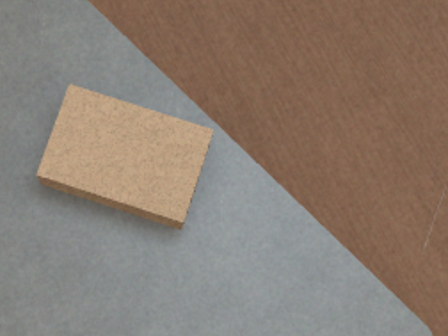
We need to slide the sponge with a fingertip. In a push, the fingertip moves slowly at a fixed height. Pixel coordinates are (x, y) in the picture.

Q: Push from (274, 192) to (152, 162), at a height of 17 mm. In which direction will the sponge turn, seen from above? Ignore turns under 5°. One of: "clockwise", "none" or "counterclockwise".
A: none
